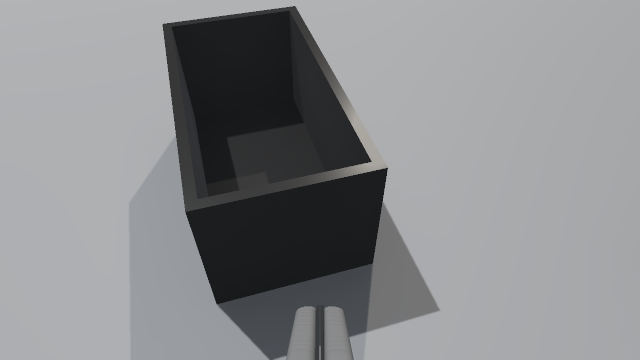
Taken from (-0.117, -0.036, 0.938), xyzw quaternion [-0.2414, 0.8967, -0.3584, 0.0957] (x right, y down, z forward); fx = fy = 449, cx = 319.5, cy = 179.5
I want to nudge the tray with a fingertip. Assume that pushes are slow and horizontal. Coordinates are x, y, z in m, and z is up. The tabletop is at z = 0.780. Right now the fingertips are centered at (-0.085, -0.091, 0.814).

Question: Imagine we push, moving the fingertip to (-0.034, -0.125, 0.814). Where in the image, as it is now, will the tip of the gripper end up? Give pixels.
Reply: (247, 180)

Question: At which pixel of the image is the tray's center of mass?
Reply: (262, 144)

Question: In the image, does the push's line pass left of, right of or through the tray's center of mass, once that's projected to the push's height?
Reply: Left of it

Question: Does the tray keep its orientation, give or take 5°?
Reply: No
